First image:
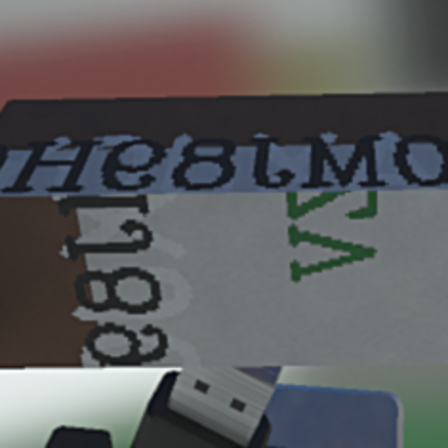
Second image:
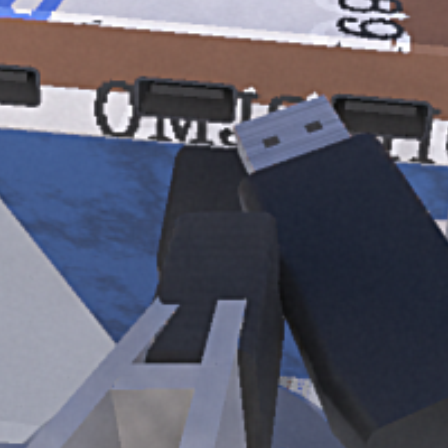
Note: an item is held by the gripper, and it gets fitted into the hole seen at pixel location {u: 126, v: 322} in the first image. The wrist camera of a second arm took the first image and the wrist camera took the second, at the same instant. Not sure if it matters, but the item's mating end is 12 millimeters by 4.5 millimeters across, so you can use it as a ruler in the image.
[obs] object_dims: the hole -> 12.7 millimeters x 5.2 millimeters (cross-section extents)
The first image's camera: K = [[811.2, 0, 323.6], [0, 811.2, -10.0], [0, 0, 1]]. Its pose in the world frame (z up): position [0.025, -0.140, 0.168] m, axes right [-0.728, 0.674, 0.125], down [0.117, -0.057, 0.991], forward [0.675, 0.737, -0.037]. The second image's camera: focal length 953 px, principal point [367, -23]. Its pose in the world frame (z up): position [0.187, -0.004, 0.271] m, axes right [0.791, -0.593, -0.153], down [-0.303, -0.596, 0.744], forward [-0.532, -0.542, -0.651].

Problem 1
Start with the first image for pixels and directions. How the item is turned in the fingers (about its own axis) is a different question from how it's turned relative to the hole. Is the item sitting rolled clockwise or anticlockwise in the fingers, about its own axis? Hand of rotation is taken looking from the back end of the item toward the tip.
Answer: Anticlockwise
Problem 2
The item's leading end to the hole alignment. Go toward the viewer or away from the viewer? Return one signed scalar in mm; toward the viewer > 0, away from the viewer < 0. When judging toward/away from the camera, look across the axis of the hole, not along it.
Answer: 0.4
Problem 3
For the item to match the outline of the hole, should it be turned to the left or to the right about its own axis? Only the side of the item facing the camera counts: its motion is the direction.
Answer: Right
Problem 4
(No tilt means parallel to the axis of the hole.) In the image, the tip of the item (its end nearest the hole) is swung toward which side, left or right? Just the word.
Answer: right
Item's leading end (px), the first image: [239, 353]
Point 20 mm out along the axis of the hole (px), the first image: [145, 435]
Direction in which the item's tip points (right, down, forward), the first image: [0.35, -0.86, -0.38]
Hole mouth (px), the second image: [380, 117]
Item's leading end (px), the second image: [281, 123]
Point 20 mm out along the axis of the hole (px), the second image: [380, 208]
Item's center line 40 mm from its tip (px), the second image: [412, 365]
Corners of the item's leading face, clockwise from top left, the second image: [231, 124], [324, 93], [329, 122], [239, 153]
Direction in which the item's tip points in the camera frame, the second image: [-0.36, -0.41, 0.84]
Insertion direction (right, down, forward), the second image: [0.01, -0.40, 0.92]
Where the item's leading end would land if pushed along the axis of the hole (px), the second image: [288, 84]
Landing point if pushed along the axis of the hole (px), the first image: [233, 296]
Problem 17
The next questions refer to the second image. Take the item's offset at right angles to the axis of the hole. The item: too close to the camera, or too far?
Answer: Too close
